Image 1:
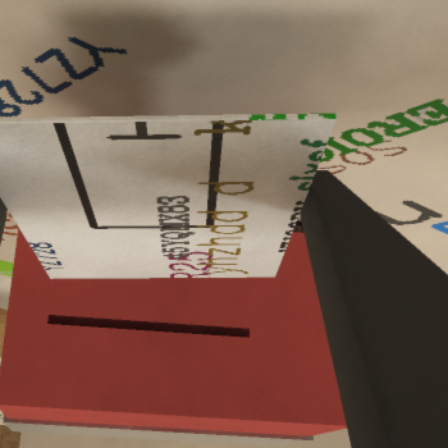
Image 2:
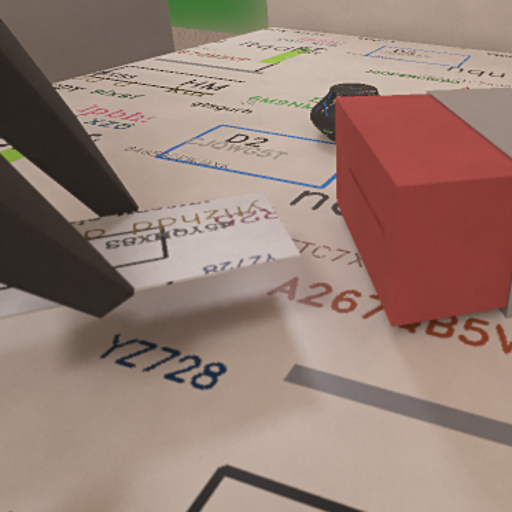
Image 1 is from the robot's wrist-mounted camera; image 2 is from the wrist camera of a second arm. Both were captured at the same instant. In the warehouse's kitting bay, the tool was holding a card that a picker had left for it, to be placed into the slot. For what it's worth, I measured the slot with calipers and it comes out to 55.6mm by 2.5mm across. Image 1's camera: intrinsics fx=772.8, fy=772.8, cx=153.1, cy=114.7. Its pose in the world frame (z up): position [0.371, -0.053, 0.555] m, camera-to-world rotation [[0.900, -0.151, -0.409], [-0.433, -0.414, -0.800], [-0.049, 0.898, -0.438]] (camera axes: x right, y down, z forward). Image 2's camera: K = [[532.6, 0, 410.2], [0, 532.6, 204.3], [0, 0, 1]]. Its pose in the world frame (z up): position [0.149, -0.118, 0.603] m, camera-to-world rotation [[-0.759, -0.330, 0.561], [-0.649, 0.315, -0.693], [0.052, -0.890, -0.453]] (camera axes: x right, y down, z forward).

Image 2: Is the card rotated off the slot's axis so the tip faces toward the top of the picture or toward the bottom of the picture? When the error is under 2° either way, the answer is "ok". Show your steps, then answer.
Tip at (280, 220)
50 mm back along its center line: (126, 248)
If it were straight, that would be at (127, 236)
The difference has a component of 10.8 px toward the bottom of the picture
At about 3.05 px/mm, that's 10.8 / 3.05 = 3.5 mm
Its tail end leans asin(3.5 / 50) = 4° that way, so its tip points toward the top of the picture
Answer: Up
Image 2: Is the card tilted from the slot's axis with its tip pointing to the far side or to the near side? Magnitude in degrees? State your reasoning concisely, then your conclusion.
If it were straight, the card would be seen about 86° from end-on
It's seen about 80° from end-on
Its tail end leans 86 - 80 = 6° to the near side, so its tip points to the far side
Answer: Far side, 6°
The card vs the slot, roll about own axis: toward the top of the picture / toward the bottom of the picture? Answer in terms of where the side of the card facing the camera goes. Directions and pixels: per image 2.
Up
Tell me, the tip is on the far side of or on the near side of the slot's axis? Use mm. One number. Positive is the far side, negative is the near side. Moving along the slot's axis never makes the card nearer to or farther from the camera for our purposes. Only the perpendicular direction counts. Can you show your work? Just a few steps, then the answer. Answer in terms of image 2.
Tip at (280, 220), slot at (364, 197)
Gap along the axis ≈ 31.2 mm
Pushed straight in, it lands at (364, 212)
Its miss has a component of 1.5 px to the far side
Scale that way ≈ 0.58 px/mm
Offset = 1.5 / 0.58 = 2.6 mm
Answer: 2.6
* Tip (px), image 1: (162, 276)
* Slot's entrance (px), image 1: (149, 326)
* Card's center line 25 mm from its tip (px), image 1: (158, 245)
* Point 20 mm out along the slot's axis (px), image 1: (157, 311)
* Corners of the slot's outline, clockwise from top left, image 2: (349, 165), (385, 230), (385, 237), (349, 171)
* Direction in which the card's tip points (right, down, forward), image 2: [0.90, -0.16, 0.41]
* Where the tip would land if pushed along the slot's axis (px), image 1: (150, 303)
